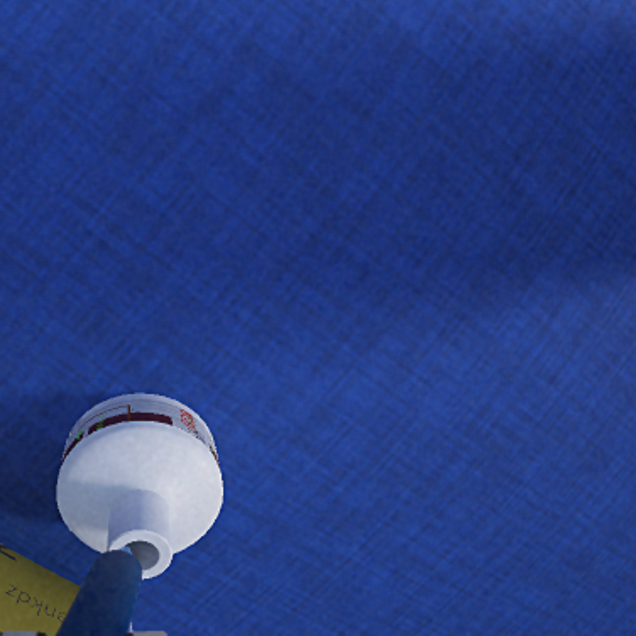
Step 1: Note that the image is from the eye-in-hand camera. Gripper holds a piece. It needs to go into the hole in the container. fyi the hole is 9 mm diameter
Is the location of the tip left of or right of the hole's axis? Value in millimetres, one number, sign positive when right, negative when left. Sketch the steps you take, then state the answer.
Tip at (125,549), hole at (139,556)
Gap along the axis ≈ 2.4 mm
Pushed straight in, it lands at (125,542)
Its miss has a component of 13.8 px left
Scale that way ≈ 4.6 px/mm
Offset = 13.8 / 4.6 = 3.0 mm
So: -3.0
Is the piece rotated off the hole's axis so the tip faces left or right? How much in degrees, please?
4° right
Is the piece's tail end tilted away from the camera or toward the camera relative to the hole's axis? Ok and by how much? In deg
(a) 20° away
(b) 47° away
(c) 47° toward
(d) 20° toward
d
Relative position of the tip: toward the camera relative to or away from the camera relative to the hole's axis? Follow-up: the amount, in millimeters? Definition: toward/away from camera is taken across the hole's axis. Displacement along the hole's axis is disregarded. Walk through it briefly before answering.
Tip at (125,549), hole at (139,556)
Gap along the axis ≈ 2.4 mm
Pushed straight in, it lands at (125,542)
Its miss has a component of 13.1 px toward the camera
Scale that way ≈ 3.45 px/mm
Offset = 13.1 / 3.45 = 3.8 mm
So: 3.8 mm toward
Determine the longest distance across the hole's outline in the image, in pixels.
41
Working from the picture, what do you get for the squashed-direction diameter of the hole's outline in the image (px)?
30
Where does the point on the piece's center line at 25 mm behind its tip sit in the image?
(113,581)
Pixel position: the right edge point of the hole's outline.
(159,556)
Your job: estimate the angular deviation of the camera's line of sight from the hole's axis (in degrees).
36
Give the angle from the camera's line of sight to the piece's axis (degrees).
16
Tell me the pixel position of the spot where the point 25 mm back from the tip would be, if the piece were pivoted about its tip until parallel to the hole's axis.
(122,619)
